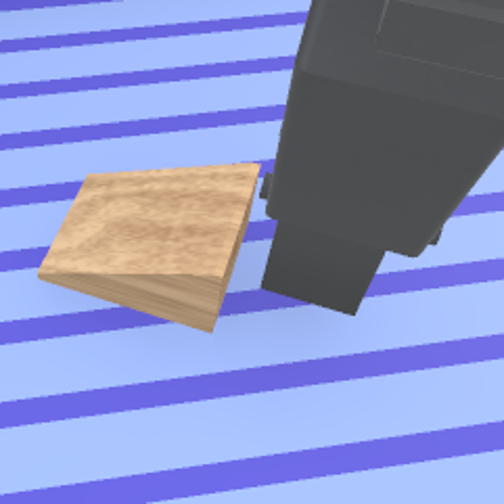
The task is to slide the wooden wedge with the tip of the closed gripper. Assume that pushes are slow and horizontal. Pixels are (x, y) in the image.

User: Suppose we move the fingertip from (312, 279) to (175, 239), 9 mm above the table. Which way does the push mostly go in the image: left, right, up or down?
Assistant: left

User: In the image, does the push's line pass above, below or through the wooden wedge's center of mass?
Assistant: Through it

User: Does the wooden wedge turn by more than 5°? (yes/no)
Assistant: no
